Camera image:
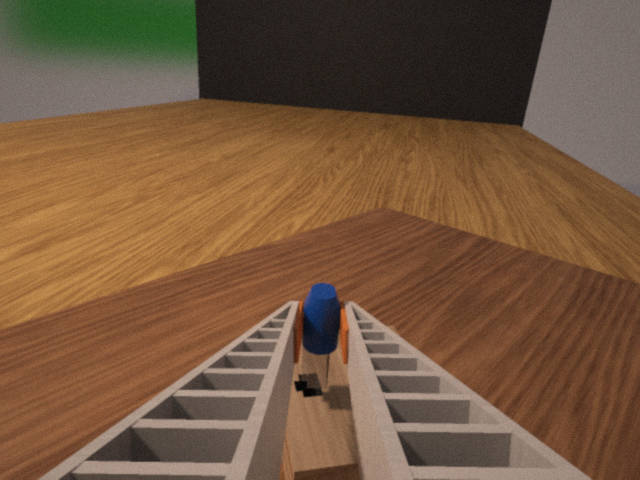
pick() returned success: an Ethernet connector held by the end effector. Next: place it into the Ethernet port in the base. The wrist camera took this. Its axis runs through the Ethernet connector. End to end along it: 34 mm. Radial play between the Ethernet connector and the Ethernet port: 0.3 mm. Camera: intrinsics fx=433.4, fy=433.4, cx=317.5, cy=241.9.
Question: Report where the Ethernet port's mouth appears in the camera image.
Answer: (310, 384)

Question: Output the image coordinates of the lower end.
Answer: (317, 377)

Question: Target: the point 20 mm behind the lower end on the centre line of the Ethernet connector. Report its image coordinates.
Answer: (320, 328)

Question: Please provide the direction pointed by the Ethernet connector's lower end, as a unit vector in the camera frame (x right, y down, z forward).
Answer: [-0.06, 0.92, 0.38]

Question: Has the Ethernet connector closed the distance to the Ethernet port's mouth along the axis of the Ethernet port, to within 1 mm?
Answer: No

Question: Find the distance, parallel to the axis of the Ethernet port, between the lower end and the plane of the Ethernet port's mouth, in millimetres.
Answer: 9.0 mm

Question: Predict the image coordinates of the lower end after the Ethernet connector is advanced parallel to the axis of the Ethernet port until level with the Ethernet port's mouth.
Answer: (315, 397)

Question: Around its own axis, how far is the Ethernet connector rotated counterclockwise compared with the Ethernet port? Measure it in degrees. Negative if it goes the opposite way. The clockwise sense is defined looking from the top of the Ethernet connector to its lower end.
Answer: -13

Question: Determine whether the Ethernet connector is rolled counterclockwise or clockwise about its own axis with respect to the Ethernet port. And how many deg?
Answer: 13° clockwise

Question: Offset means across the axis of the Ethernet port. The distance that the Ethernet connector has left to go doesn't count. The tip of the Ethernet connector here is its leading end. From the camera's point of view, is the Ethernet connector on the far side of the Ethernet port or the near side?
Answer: The near side

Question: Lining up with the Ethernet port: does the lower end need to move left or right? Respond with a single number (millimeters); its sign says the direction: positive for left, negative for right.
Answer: 2.2

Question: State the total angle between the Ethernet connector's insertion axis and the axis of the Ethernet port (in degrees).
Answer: 0
